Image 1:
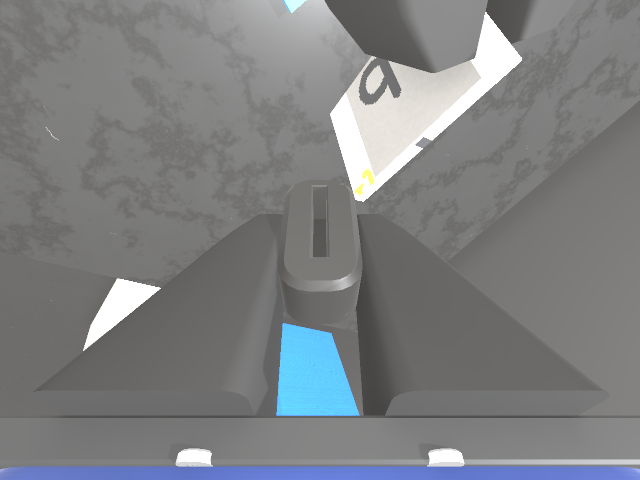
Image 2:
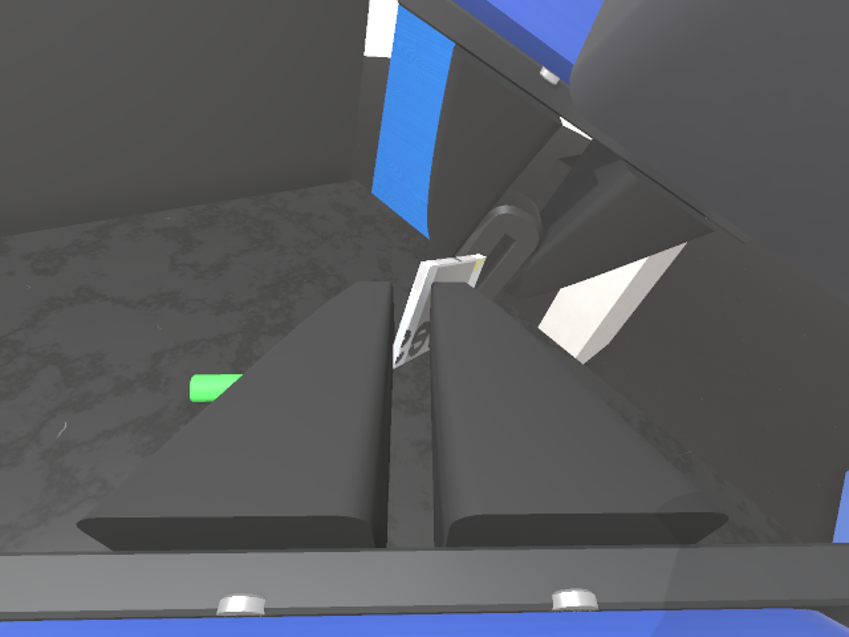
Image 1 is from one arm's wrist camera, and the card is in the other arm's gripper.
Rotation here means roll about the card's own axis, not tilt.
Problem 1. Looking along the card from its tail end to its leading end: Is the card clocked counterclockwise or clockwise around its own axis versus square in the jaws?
Clockwise
